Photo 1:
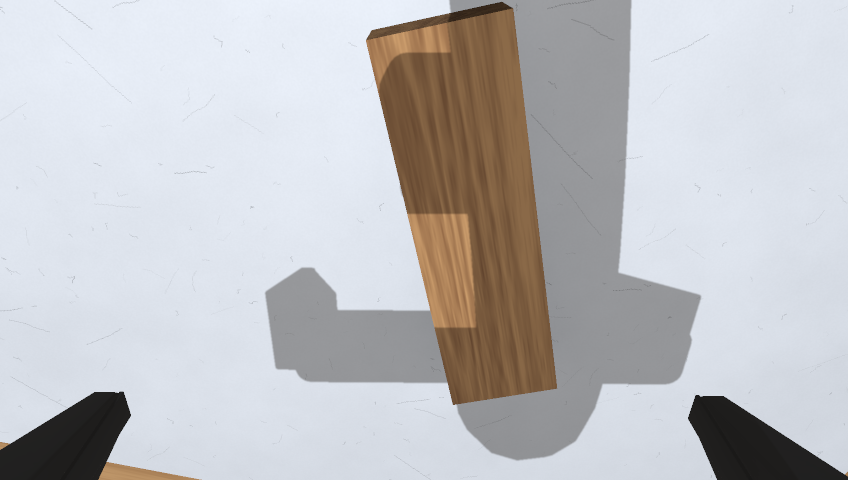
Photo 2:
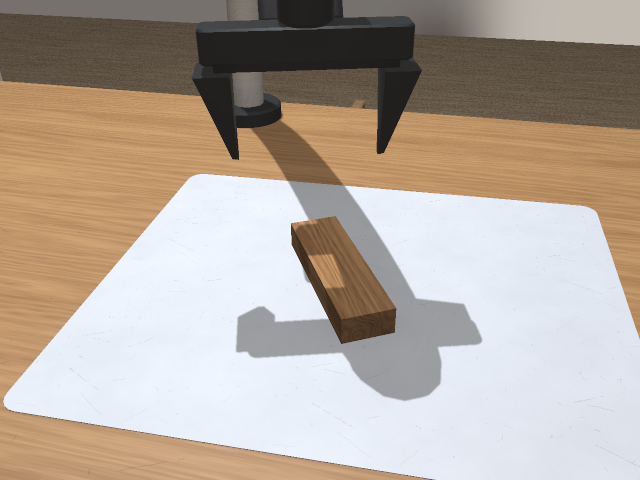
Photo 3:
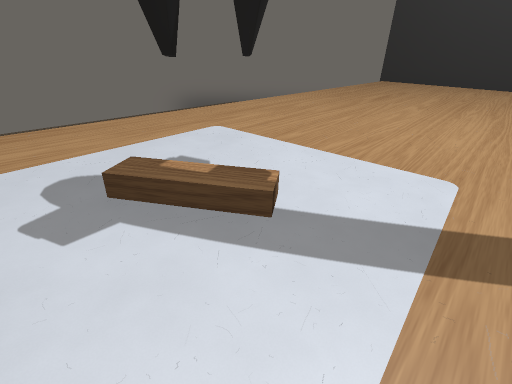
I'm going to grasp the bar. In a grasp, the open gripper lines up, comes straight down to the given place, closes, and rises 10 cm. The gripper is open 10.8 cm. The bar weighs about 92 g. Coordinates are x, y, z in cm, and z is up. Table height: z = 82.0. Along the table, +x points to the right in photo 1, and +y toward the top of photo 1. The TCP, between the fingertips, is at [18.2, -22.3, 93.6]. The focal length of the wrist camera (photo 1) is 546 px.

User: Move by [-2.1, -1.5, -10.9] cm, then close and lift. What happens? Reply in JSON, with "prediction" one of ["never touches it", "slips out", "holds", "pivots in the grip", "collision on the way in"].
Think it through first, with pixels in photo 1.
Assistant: Open fingertips: [218, 222] and [502, 225]
Their height above the table: 0.6 cm
Way in: a finger hits the bar at [511, 239].
Answer: {"prediction": "collision on the way in"}

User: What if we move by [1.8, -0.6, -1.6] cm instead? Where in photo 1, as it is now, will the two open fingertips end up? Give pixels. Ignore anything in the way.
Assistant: [250, 369] and [733, 372]

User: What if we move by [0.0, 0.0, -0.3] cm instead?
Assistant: [136, 392] and [686, 395]

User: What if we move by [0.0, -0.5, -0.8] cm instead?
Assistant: [153, 391] and [667, 394]

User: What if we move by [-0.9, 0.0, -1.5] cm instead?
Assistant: [120, 352] and [621, 356]

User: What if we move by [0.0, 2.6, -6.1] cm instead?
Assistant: [210, 163] and [612, 169]
